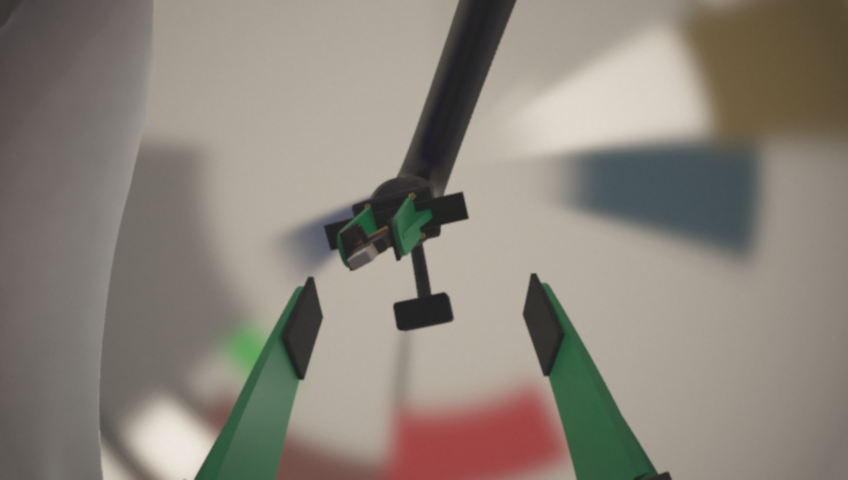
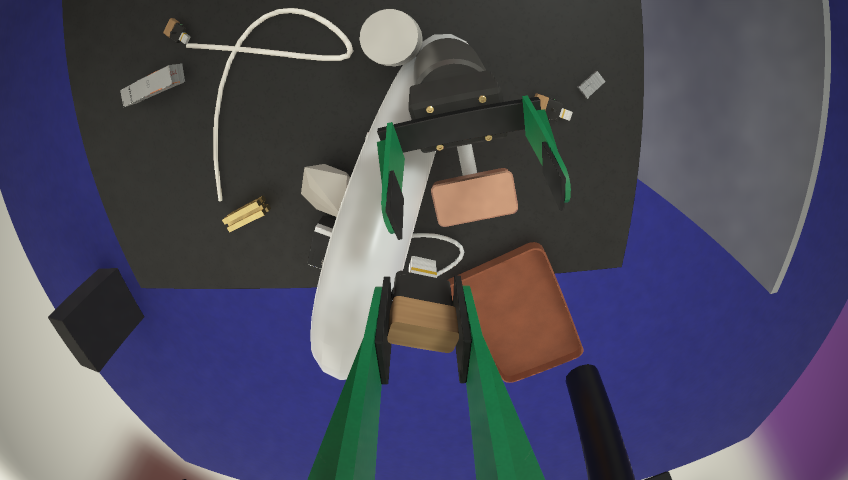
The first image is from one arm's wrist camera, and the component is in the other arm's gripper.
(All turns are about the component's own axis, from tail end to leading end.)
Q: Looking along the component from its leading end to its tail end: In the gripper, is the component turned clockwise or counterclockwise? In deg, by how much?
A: 15° counterclockwise

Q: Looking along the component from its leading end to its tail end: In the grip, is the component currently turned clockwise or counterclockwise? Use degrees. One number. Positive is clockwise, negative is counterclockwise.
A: -15
